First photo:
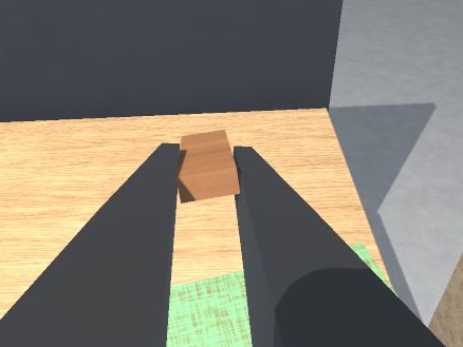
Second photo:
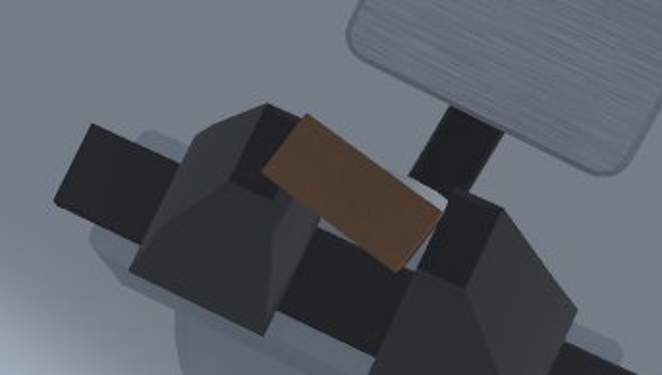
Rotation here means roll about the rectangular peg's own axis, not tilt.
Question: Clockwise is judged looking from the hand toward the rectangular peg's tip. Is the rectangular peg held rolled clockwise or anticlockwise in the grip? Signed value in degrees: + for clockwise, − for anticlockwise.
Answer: -12.3
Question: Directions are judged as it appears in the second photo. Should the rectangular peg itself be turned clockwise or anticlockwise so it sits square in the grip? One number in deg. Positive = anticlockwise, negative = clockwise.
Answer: +12.3
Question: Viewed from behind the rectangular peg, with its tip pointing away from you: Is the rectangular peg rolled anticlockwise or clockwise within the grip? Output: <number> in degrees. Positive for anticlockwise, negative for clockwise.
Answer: +12.3
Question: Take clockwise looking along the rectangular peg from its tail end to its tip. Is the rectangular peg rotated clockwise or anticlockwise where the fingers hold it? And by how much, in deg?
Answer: 12.3° anticlockwise
